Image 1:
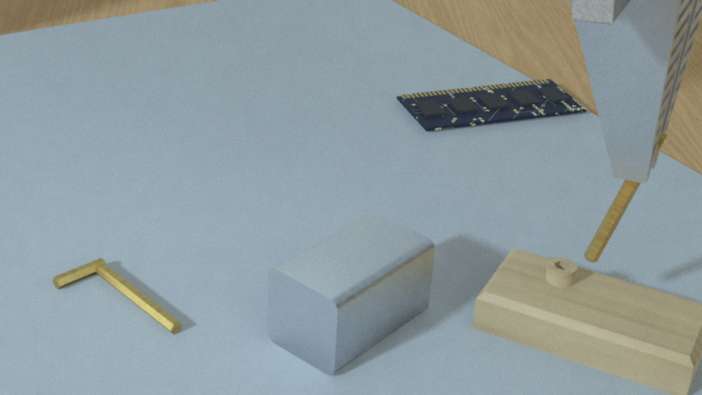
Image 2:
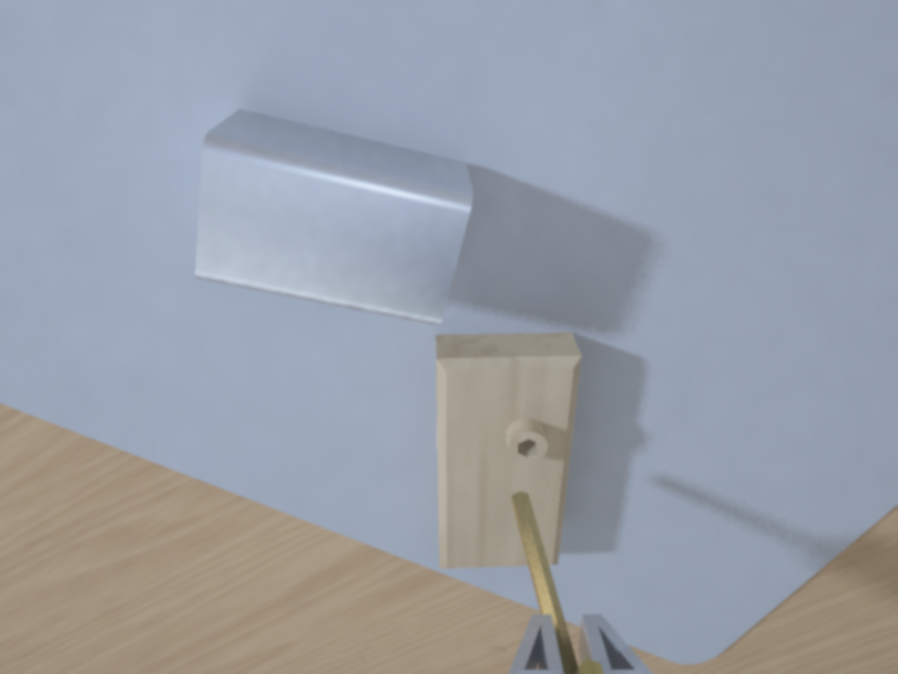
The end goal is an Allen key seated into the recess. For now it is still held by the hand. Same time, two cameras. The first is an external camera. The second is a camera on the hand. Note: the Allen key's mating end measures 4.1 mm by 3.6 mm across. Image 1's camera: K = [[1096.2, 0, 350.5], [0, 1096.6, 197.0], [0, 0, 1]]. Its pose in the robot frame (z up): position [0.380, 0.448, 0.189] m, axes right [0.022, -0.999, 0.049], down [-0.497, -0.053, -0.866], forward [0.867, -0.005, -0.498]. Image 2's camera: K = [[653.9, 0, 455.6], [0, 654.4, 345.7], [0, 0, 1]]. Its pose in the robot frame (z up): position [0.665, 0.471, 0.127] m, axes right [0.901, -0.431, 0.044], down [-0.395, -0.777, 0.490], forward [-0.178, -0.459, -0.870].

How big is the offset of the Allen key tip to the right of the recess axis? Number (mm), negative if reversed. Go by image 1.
7
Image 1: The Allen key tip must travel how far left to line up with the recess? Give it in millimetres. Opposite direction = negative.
7
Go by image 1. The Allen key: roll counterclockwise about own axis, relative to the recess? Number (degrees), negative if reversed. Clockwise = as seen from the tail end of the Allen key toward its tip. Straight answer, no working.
0.0
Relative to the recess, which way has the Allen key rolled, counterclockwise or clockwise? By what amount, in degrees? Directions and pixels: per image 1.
0.0°
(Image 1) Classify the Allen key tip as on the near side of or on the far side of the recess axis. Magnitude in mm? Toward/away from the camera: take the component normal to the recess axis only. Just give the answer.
4 mm to the near side
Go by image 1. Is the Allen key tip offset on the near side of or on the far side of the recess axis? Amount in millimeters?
4 mm to the near side
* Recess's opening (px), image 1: [562, 265]
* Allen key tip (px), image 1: [589, 259]
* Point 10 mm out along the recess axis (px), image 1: [567, 235]
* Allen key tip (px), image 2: [519, 495]
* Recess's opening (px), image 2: [527, 448]
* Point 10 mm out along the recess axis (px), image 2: [534, 479]
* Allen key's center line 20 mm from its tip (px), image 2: [544, 586]
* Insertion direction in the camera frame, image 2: [-0.04, -0.49, 0.87]
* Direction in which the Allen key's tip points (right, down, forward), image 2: [-0.17, -0.69, 0.70]
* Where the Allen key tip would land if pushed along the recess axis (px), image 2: [515, 476]
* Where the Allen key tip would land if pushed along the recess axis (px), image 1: [586, 276]
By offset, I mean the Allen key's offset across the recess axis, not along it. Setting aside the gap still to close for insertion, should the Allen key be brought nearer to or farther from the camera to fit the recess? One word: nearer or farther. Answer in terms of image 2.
nearer
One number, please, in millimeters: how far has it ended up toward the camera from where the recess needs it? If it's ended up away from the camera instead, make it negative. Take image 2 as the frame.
-7 mm
